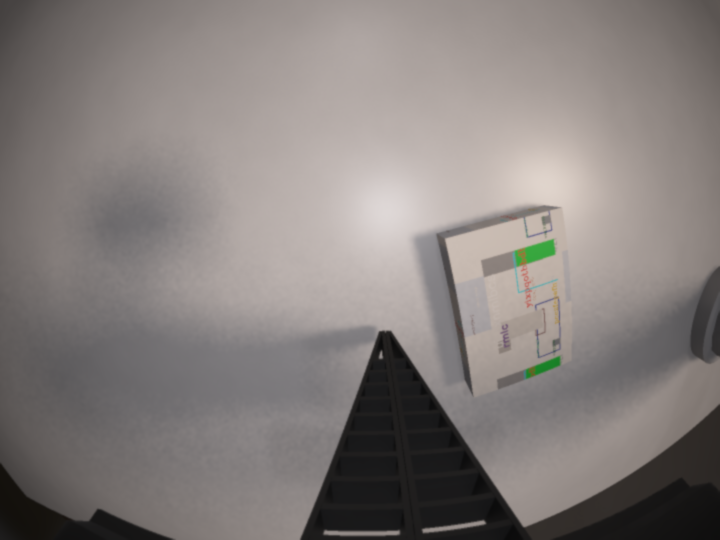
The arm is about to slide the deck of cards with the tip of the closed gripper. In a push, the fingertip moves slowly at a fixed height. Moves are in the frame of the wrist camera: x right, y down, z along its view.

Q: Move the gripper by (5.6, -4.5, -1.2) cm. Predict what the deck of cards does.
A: It slides, and turns clockwise by about 35° (seen from above).

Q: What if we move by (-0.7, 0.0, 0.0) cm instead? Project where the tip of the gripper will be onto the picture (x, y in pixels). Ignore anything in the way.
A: (370, 338)

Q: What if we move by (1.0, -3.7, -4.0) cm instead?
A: (421, 259)

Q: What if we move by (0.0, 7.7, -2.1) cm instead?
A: (384, 494)

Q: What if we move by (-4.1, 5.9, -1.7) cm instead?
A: (300, 460)
